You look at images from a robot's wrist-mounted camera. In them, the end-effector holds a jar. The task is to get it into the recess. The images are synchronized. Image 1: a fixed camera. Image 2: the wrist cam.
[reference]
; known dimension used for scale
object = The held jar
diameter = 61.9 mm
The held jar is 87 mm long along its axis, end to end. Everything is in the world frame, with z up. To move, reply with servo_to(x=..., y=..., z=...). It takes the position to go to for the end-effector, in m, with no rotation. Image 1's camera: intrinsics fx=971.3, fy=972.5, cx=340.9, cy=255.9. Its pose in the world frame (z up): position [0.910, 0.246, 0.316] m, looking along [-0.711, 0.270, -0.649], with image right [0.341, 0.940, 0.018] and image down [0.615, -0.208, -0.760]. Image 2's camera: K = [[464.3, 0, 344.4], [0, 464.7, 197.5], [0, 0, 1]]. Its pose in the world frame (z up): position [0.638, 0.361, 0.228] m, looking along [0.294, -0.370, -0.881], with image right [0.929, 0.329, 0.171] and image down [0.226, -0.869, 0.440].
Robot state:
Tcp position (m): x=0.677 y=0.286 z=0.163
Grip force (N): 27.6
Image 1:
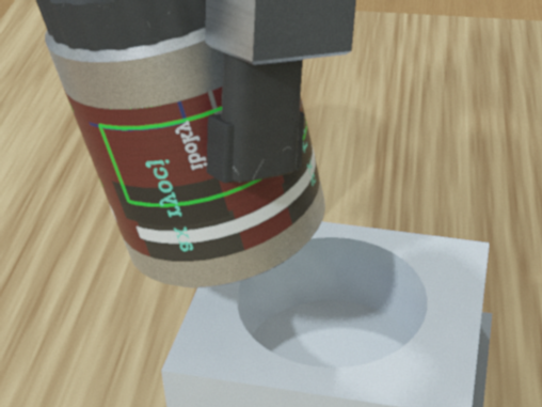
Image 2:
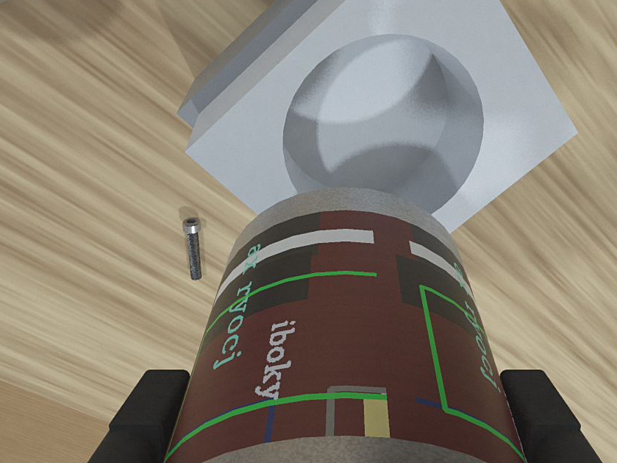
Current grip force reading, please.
27.6 N

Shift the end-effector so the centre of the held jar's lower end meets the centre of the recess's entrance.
servo_to(x=0.685, y=0.317, z=0.131)

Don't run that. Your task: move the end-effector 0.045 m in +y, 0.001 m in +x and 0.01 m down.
servo_to(x=0.678, y=0.331, z=0.153)
